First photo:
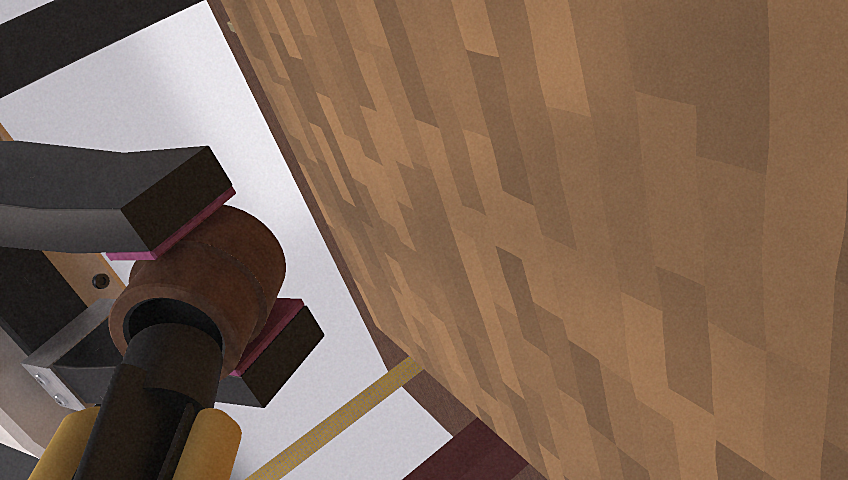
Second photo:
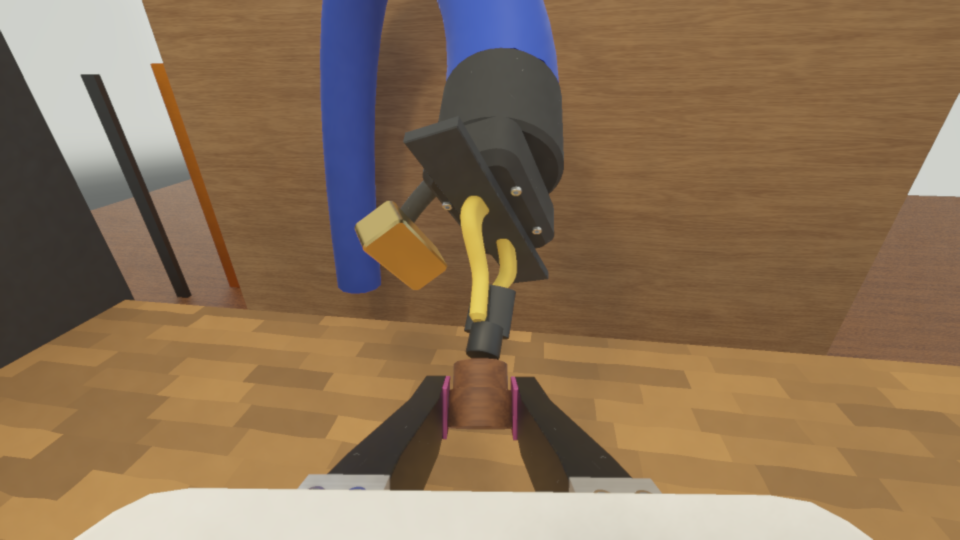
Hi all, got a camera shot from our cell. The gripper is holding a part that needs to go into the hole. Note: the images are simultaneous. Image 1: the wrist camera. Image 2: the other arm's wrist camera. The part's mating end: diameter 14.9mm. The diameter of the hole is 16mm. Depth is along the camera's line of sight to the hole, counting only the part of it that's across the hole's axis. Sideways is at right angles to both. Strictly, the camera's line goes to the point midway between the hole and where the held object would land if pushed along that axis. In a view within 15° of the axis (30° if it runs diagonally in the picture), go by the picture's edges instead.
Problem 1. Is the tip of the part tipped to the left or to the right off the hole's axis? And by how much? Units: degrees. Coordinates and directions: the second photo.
left, 10 degrees
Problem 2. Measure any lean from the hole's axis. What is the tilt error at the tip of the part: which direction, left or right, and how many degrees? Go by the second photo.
Left, 10°
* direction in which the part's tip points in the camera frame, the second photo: [-0.18, 0.85, -0.50]
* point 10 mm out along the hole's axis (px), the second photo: (480, 340)
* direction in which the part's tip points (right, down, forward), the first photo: [-0.09, -0.61, 0.78]
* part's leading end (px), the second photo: (482, 356)
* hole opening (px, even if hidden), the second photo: (480, 363)
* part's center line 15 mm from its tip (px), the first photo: (154, 431)
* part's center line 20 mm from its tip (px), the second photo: (490, 314)
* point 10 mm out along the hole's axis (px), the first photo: (148, 381)
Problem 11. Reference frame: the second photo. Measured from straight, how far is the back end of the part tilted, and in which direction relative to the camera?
6°, away from the camera
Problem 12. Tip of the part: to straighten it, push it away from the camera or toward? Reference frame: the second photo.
Away
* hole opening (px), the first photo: (174, 339)
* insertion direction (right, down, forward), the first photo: [0.07, -0.52, 0.85]
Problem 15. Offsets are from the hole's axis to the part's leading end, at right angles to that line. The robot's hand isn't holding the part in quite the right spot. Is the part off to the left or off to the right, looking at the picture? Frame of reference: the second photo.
It's off to the right.
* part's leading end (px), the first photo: (176, 353)
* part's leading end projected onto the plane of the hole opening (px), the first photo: (184, 339)
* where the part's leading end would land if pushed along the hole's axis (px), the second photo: (482, 364)
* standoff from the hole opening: 3.5 mm
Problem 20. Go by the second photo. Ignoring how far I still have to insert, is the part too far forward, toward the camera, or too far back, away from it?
It's too far back.
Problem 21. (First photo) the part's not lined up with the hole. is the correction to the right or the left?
to the left
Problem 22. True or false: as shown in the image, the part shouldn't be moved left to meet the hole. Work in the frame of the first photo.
False
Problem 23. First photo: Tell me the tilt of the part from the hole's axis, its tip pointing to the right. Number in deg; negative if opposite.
-11
